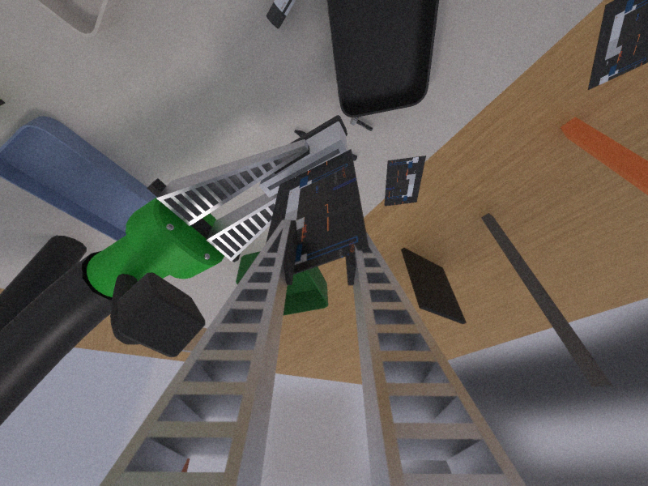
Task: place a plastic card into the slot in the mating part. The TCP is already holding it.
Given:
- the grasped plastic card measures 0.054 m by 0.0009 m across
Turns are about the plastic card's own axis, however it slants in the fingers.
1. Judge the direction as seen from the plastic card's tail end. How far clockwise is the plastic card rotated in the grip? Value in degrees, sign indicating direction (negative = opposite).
-28
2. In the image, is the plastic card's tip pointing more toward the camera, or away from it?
away
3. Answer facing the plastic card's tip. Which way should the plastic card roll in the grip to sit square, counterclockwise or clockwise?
counterclockwise
